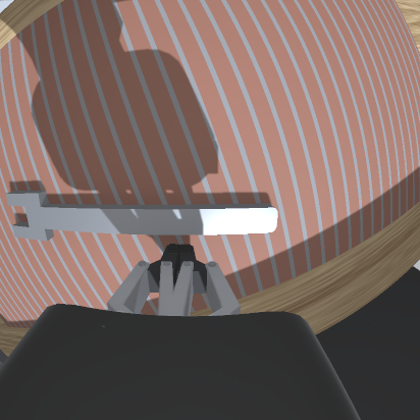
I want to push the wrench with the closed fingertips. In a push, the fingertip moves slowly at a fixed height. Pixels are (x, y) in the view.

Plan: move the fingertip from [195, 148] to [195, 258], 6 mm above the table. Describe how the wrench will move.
It slides, and turns clockwise by about 25° (seen from above).
